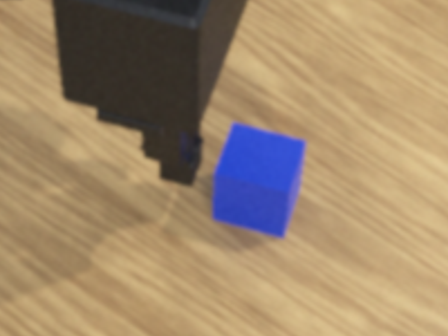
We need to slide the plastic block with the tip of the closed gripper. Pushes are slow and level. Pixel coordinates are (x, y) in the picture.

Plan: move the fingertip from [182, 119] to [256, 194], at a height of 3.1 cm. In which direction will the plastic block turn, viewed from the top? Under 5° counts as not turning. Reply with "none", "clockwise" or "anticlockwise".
anticlockwise
